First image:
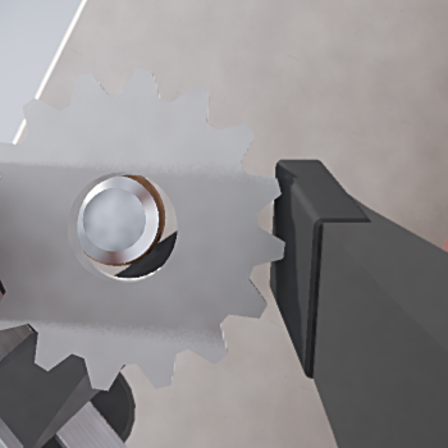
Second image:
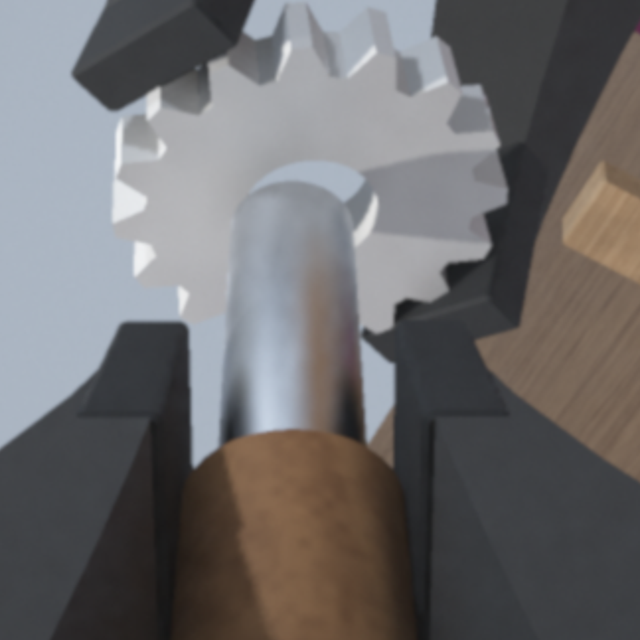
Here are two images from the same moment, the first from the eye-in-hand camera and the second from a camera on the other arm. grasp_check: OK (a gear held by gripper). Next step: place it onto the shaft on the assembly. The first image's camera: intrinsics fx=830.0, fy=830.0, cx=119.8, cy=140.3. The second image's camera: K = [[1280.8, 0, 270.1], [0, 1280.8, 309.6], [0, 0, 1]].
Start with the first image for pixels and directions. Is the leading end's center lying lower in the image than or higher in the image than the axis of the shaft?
lower
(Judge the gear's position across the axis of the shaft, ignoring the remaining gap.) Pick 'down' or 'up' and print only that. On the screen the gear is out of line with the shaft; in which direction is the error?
down
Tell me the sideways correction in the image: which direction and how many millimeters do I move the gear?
Left, 2 mm
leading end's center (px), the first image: (128, 226)
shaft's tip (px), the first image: (114, 219)
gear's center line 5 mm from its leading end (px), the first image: (124, 227)
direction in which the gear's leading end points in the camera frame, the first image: [0.11, 0.08, 0.99]
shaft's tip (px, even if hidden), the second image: (291, 220)
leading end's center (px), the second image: (310, 213)
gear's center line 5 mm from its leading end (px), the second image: (306, 184)
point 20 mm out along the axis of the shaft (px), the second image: (291, 121)
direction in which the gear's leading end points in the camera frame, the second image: [0.06, 0.72, -0.69]
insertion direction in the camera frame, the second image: [-0.01, 0.66, -0.75]
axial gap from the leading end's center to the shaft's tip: 3 mm
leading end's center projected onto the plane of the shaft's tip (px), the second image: (310, 227)
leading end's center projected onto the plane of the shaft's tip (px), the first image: (128, 226)
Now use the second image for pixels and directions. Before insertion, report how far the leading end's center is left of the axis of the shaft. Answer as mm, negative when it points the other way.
-2
